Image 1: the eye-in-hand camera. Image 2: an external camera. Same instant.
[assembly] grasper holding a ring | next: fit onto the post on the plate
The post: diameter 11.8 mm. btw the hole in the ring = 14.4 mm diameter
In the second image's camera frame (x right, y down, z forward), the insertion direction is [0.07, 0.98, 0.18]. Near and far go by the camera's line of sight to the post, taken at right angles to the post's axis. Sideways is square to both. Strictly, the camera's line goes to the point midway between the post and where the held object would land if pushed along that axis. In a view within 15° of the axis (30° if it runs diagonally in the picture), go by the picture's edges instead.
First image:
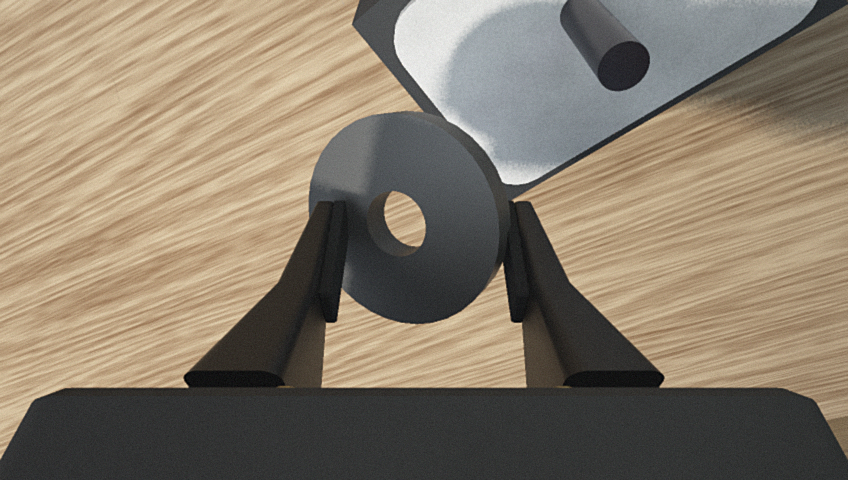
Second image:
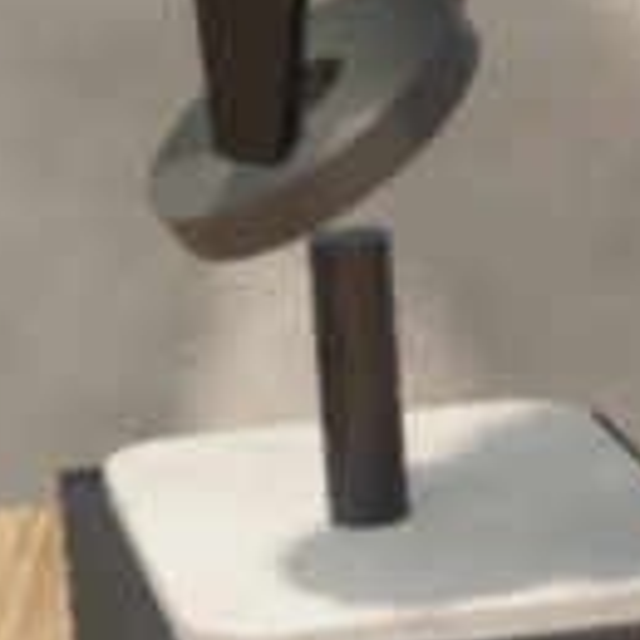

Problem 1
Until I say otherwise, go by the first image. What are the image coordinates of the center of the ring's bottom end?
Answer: [411, 215]
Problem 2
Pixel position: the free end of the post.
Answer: [623, 67]
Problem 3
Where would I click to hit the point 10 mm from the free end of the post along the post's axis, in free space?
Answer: [638, 84]
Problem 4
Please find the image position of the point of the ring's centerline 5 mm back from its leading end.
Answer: [401, 221]
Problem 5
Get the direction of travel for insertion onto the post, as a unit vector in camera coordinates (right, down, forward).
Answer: [-0.01, -0.64, 0.77]
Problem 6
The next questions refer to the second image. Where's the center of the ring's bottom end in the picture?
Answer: [329, 138]
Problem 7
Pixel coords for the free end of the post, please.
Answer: [348, 235]
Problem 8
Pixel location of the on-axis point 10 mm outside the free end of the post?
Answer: [343, 165]
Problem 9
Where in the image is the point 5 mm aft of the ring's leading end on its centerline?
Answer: [307, 109]
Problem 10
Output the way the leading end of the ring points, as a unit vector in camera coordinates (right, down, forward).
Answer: [0.55, 0.74, 0.39]
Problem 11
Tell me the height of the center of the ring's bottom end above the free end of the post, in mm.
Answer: 23.7 mm
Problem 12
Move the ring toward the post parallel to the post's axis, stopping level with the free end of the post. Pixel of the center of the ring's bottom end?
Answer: [342, 320]
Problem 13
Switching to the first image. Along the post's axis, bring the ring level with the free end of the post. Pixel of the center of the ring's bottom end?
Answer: [412, 161]
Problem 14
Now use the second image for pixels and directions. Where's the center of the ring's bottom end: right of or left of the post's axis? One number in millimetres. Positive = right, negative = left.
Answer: -1.6
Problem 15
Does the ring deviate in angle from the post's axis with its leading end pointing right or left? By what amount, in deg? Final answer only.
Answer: Right, 30.5°
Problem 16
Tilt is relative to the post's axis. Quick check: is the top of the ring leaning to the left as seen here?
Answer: Yes.
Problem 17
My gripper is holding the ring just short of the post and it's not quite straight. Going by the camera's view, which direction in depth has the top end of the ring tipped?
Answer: Toward the camera
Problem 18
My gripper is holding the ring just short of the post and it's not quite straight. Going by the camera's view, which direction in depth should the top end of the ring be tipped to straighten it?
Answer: Away from the camera
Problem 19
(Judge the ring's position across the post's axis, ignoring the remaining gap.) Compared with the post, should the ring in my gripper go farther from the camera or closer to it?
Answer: It should go farther from the camera.
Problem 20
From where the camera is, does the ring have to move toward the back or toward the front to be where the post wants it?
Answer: back
